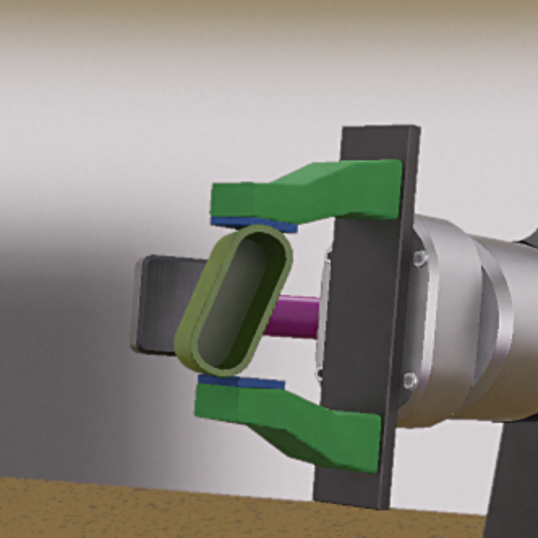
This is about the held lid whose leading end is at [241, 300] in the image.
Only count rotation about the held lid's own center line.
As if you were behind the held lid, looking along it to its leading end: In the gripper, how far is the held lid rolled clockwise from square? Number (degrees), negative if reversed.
-19
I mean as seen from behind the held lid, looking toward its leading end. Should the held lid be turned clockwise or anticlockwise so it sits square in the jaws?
Clockwise
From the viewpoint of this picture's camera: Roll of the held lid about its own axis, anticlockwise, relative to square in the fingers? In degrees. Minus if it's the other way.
-19
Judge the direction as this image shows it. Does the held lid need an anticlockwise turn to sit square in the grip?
Yes
